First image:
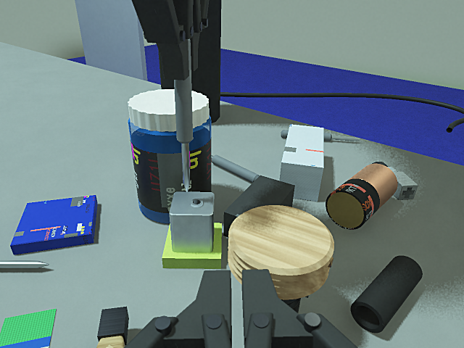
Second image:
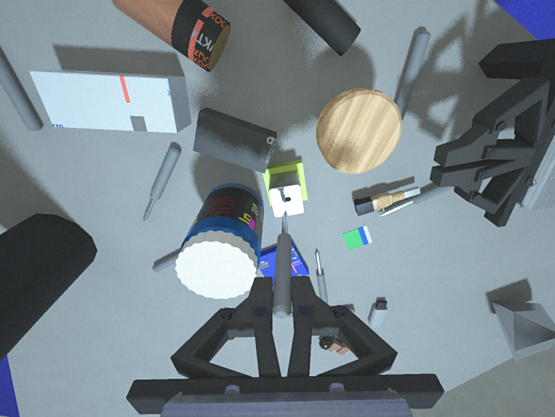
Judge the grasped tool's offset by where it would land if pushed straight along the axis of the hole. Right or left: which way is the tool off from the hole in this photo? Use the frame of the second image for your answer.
It's off to the left.
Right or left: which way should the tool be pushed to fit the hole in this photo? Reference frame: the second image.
It should be pushed to the right.
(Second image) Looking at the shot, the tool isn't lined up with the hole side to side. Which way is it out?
Left
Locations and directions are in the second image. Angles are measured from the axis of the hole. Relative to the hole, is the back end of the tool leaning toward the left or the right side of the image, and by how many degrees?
Toward the left side, 3 degrees
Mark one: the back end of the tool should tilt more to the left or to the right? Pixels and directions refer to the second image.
right
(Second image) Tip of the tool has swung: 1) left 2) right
2
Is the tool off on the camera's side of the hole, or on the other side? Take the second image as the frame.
the other side
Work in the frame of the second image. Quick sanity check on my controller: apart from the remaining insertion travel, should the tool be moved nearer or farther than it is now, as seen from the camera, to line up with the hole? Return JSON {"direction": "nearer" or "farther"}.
{"direction": "nearer"}
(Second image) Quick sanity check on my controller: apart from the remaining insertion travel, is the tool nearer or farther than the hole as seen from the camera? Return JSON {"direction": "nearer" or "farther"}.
{"direction": "farther"}
